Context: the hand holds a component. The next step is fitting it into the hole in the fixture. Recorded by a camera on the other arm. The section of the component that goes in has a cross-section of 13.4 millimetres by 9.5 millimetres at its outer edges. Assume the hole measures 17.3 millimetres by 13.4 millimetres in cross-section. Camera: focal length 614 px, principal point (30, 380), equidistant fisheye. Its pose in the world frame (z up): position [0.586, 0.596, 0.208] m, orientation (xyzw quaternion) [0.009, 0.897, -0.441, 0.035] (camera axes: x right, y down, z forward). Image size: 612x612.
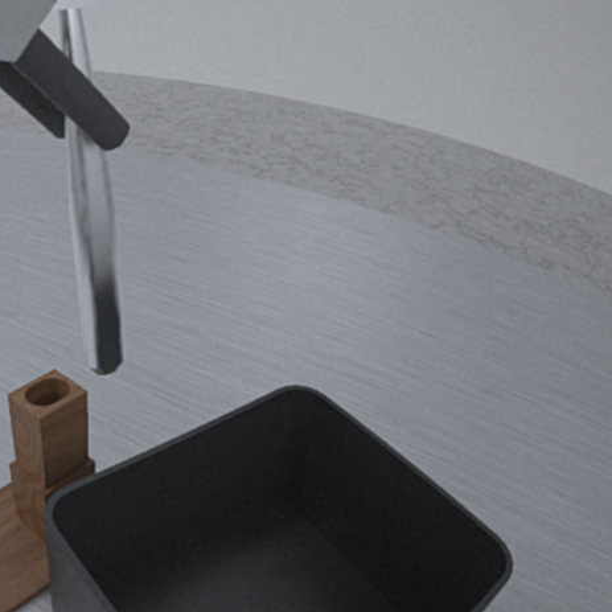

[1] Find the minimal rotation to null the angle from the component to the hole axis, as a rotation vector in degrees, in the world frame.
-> [-4, -4, 0]
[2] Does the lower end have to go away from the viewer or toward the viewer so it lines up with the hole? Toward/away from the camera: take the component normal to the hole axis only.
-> Away
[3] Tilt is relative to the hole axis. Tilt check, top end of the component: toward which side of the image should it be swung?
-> Right
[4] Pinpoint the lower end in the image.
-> (106, 369)
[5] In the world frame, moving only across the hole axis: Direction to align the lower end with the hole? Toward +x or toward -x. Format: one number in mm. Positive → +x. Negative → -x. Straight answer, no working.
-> 20
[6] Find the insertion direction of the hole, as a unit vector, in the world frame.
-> [0.00, 0.00, -1.00]
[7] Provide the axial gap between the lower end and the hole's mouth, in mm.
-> 17
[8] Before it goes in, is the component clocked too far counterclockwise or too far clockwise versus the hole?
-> clockwise
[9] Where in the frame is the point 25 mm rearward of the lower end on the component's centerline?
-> (100, 300)
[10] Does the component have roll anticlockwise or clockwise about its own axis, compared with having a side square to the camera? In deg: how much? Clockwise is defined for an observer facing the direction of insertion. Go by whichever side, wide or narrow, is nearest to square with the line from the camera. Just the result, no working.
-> 21° anticlockwise
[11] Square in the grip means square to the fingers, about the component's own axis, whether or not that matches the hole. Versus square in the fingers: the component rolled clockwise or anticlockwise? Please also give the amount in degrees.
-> 21° clockwise
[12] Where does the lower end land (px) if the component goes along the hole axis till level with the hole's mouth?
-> (106, 409)
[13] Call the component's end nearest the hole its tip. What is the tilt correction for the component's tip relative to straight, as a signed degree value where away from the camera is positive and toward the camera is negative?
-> +4°
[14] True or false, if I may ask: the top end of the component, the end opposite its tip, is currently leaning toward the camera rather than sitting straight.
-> False
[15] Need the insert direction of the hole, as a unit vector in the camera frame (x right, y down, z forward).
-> [0.07, 0.79, 0.61]
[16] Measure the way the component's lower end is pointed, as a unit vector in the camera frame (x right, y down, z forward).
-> [0.13, 0.83, 0.54]
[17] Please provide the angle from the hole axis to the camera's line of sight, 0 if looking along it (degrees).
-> 51
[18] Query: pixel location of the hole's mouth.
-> (47, 391)
